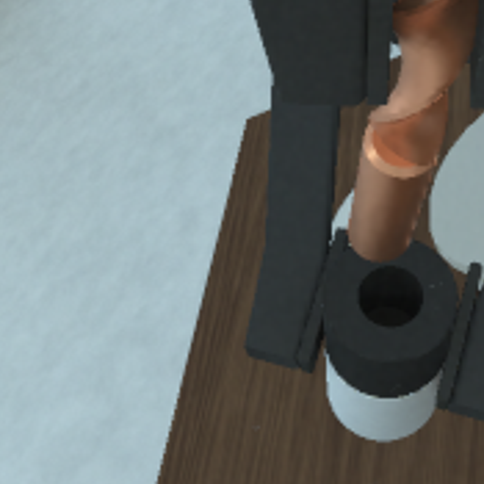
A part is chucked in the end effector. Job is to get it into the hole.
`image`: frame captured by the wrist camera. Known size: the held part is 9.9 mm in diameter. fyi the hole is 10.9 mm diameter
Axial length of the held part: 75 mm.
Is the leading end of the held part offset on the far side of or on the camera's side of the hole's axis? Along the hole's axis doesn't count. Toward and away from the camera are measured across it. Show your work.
Leading end at (378, 233), hole at (390, 296)
Gap along the axis ≈ 16.2 mm
Pushed straight in, it lands at (376, 274)
Its miss has a component of 20.4 px away from the camera
Scale that way ≈ 5.62 px/mm
Offset = 20.4 / 5.62 = 3.6 mm
Final answer: far side
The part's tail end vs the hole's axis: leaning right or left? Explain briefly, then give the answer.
Leading end at (378, 233)
50 mm back along its center line: (418, 79)
If it were straight, that would be at (388, 54)
The difference has a component of 31.5 px right
At about 8.62 px/mm, that's 31.5 / 8.62 = 3.7 mm
Its tail end leans asin(3.7 / 50) = 4° that way, so its leading end points left
Final answer: right
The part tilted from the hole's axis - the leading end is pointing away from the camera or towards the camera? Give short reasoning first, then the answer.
Leading end at (378, 233)
50 mm back along its center line: (418, 79)
If it were straight, that would be at (388, 54)
The difference has a component of 22.6 px towards the camera
At about 7.25 px/mm, that's 22.6 / 7.25 = 3.1 mm
Its tail end leans asin(3.1 / 50) = 4° that way, so its leading end points away from the camera
Final answer: away
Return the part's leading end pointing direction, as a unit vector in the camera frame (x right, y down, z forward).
[-0.08, 0.42, 0.91]
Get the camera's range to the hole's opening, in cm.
19.4 cm
